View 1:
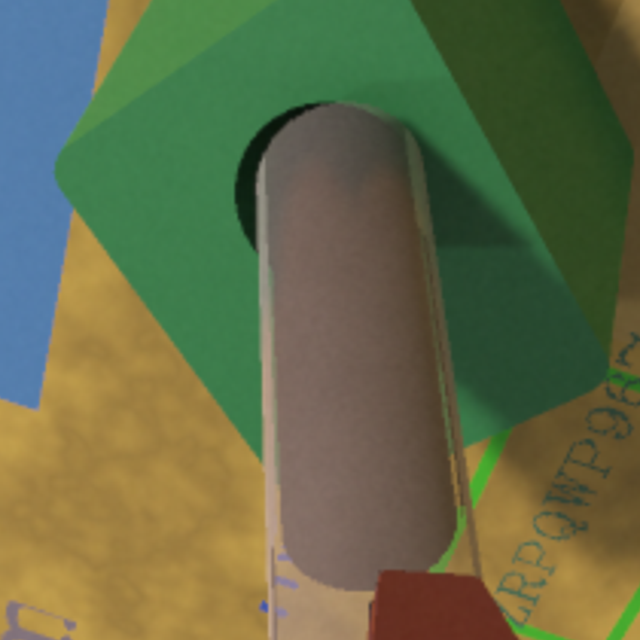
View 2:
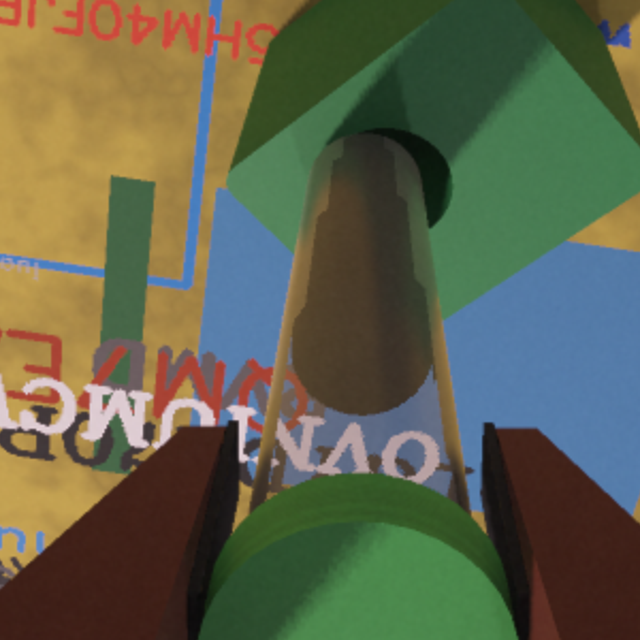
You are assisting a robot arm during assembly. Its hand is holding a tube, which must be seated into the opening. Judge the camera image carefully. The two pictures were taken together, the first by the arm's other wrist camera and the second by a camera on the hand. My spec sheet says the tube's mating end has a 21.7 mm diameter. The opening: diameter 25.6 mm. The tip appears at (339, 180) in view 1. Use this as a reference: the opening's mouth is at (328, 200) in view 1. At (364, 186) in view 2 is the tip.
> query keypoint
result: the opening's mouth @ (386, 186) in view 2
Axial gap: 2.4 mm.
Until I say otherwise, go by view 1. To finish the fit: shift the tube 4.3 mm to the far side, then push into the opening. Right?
No. Swing the tube's rear end 13.2° left, pivoting on its tip. Then make that move, and slide it straight in.
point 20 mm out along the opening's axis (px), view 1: (300, 277)
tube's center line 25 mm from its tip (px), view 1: (349, 293)
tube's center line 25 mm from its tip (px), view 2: (363, 234)
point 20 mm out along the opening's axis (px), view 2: (383, 246)
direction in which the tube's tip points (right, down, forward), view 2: [-0.01, -0.21, 0.98]
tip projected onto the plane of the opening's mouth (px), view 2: (365, 180)
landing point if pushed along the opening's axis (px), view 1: (342, 171)
